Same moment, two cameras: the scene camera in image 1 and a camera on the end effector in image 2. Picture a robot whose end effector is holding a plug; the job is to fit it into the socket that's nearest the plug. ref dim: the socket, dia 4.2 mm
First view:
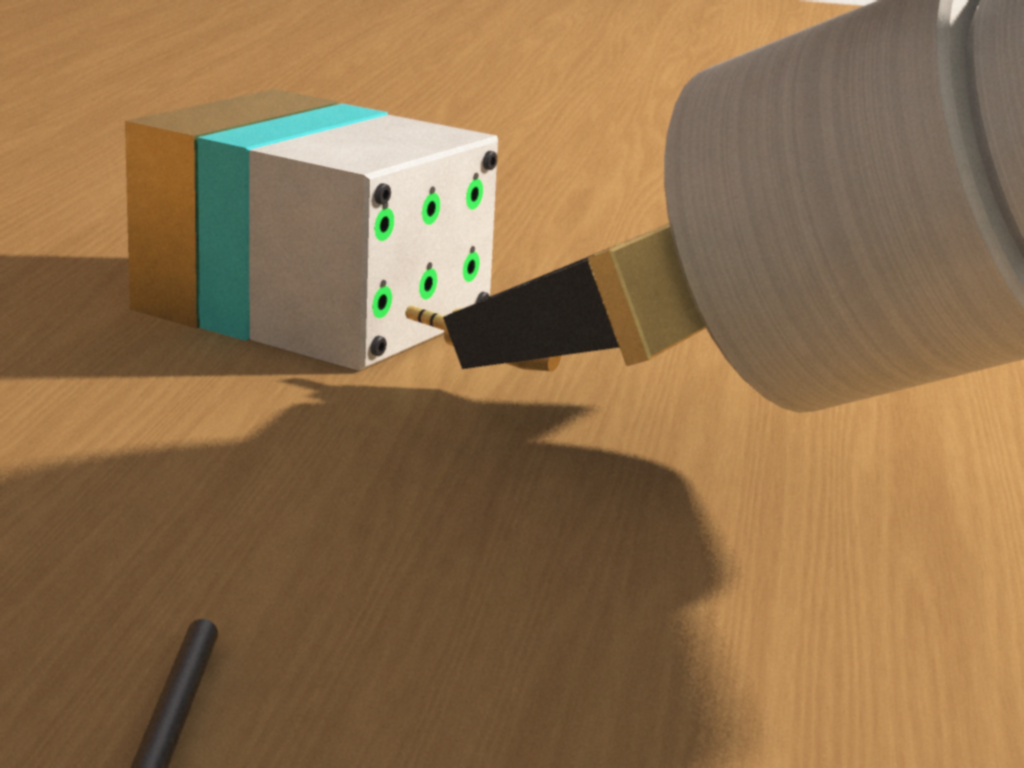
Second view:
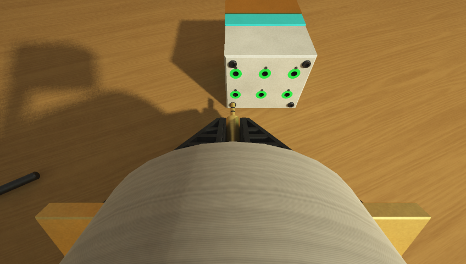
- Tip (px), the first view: [407, 311]
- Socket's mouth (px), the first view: [382, 302]
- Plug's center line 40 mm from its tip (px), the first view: [545, 356]
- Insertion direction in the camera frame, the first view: [-0.84, -0.23, 0.48]
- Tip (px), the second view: [232, 103]
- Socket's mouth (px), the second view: [235, 94]
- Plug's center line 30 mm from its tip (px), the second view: [233, 138]
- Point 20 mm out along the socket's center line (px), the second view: [235, 114]
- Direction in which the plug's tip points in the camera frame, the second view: [-0.01, -0.86, 0.50]
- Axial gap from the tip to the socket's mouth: 9.3 mm
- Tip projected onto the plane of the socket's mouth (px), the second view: [232, 94]
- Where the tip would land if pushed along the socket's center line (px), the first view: [377, 303]

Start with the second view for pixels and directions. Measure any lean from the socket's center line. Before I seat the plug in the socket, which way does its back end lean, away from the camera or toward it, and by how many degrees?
Away from the camera, by 3 degrees.

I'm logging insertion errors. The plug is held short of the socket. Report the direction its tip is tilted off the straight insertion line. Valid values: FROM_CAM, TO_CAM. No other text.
TO_CAM

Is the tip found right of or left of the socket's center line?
Left

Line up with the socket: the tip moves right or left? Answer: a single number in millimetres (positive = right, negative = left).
2.0

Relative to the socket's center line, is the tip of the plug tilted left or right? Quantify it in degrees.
0°
